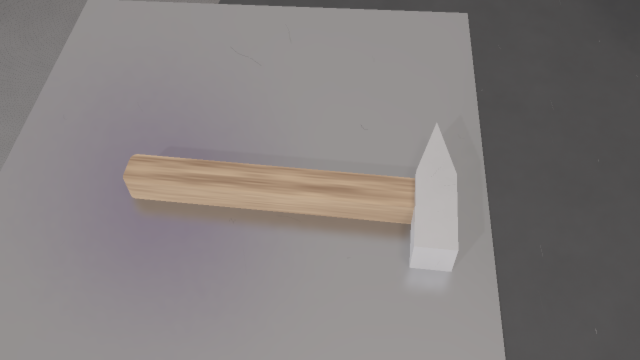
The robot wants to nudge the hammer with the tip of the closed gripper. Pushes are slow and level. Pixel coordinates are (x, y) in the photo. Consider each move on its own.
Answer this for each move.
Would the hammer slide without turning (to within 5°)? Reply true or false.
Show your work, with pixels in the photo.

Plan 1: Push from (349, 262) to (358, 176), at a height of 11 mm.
Center of mass: (414, 202)
Looking along the push, its line passes 45 mm left of the center of mass.
Pushing on the left turns it clockwise.
Answer: false

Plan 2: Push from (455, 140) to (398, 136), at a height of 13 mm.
Center of mass: (414, 202)
Looking along the push, its line passes 68 mm right of the center of mass.
Pushing on the right turns it counterclockwise.
Answer: false

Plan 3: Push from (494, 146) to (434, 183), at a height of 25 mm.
Center of mass: (414, 202)
The line of the push goes through the center of mass.
That leaves almost no lever to turn it.
Answer: true
